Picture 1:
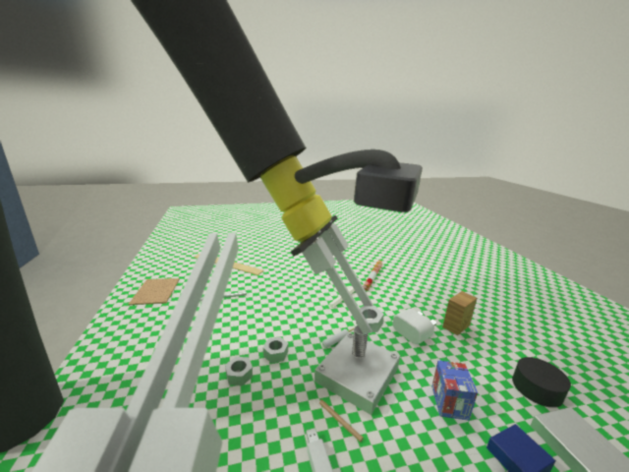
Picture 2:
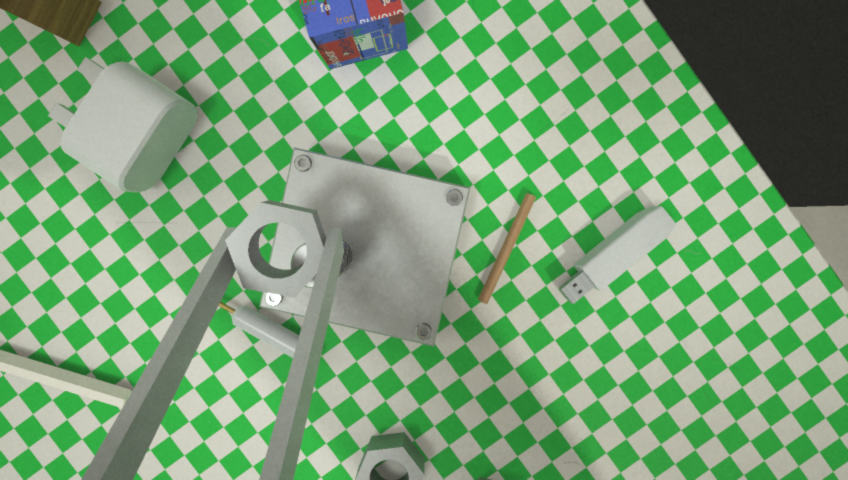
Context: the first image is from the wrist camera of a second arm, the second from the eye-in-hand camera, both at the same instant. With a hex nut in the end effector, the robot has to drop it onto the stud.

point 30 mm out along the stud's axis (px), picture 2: [285, 277]
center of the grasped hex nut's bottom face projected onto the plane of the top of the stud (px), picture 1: [369, 326]
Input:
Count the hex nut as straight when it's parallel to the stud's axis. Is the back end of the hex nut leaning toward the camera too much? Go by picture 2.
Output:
Yes
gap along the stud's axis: 3.9 mm
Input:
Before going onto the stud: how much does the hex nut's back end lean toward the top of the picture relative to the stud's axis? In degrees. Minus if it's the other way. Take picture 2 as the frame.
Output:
-6.8
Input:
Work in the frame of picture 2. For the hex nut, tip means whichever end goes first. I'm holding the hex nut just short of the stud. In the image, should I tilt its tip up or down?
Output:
Down
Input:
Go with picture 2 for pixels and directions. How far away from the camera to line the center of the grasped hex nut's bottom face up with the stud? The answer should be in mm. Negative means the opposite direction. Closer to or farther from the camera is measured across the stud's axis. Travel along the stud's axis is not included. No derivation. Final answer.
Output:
-5.6
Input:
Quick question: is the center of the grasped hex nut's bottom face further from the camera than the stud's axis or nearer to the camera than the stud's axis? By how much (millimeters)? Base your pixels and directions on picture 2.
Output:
5.6 mm further
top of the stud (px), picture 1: [361, 329]
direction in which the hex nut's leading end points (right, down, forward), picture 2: [-0.13, -0.12, 0.98]
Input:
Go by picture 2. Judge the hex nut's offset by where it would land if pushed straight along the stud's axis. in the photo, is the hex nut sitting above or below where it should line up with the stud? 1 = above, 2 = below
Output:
1
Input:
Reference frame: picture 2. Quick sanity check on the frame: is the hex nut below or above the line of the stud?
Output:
Above
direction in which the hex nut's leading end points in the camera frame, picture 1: [0.10, 0.89, 0.45]
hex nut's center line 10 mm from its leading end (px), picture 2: [279, 248]
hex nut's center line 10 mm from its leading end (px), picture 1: [369, 316]
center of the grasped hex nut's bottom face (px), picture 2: [285, 244]
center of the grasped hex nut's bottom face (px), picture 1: [369, 323]
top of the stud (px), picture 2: [313, 265]
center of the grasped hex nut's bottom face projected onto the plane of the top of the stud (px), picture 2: [289, 243]
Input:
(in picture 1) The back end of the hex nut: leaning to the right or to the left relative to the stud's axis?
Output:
left
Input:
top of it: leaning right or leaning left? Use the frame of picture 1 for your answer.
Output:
left
